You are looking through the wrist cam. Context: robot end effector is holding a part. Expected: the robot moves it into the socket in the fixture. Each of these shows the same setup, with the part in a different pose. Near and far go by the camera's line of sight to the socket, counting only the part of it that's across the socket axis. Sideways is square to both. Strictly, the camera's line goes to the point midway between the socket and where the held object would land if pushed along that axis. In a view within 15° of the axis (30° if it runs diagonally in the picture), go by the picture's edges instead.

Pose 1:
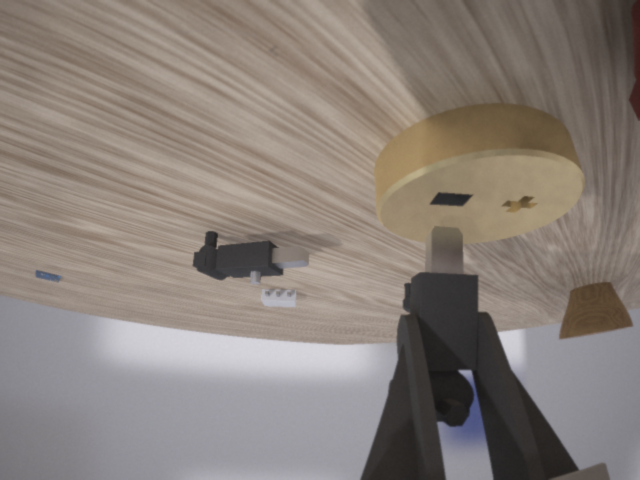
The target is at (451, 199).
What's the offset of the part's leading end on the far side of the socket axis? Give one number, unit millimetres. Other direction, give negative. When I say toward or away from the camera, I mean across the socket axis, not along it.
+1.9
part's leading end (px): (443, 229)

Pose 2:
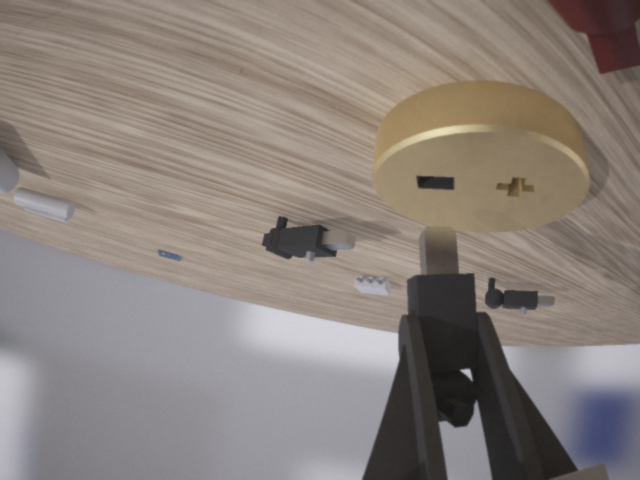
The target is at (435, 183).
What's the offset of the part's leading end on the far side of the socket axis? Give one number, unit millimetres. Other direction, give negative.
+1.7
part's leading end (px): (436, 228)

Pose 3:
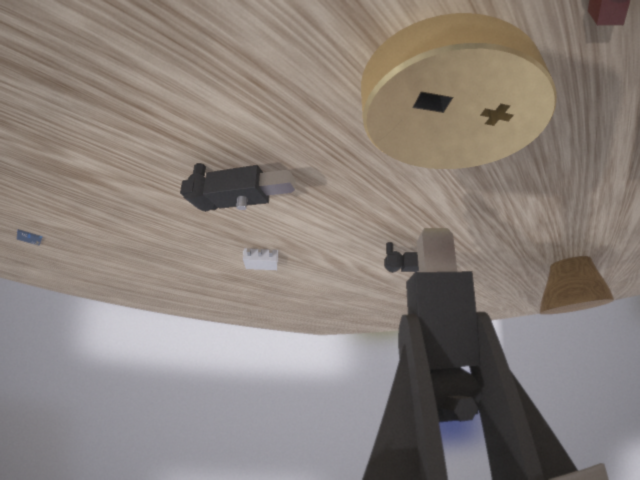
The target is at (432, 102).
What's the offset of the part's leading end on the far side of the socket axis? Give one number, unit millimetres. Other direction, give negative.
+9.3
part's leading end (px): (433, 231)

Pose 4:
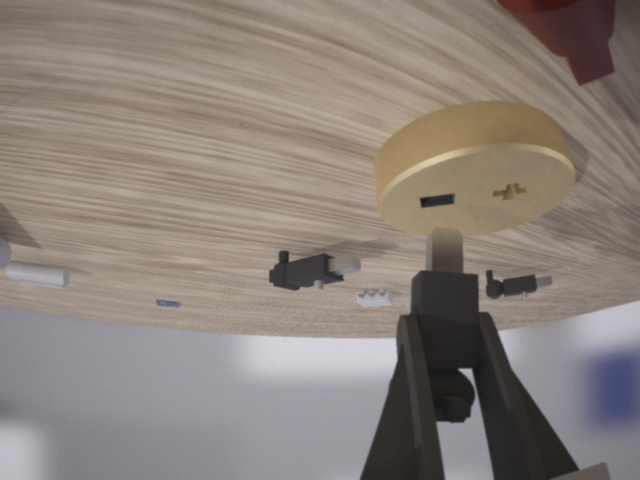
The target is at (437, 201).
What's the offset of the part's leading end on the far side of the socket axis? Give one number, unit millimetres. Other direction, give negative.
-4.1
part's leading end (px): (443, 231)

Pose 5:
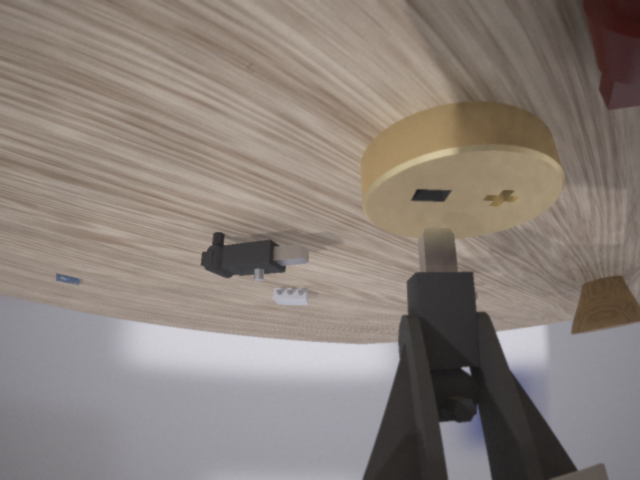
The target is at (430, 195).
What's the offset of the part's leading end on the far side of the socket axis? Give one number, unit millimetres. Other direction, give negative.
0.0
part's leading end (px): (434, 230)

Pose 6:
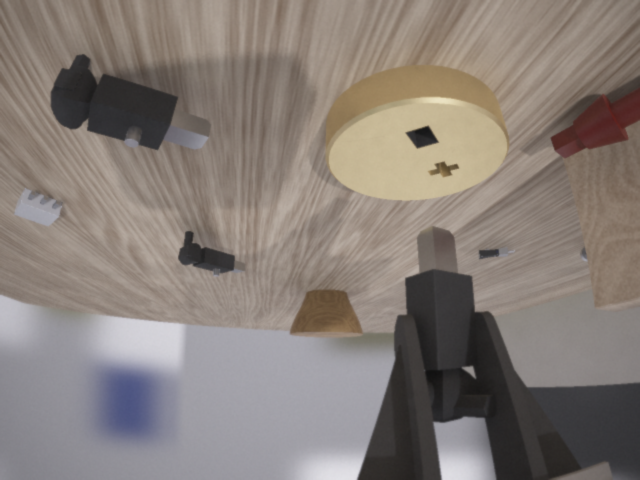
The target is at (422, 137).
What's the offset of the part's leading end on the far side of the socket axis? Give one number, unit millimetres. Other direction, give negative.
-0.2
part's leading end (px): (435, 230)

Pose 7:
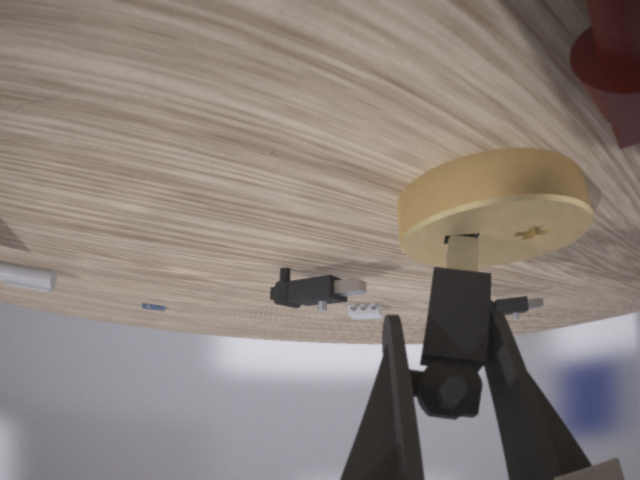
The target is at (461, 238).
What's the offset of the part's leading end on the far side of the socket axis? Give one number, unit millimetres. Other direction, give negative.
-2.1
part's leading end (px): (462, 240)

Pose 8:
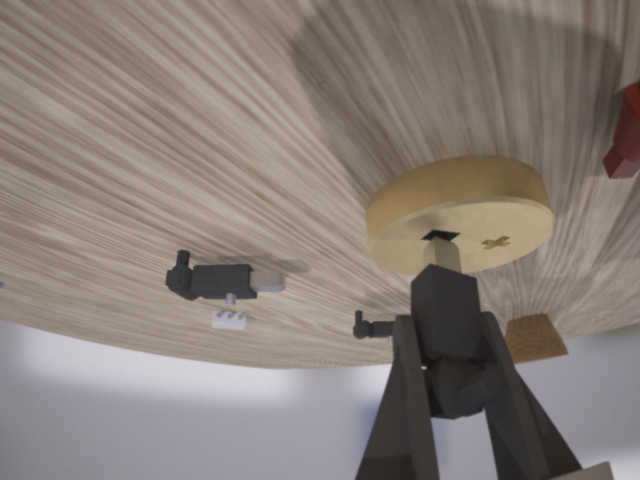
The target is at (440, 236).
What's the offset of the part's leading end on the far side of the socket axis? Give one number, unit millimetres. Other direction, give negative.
-1.5
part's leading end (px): (440, 244)
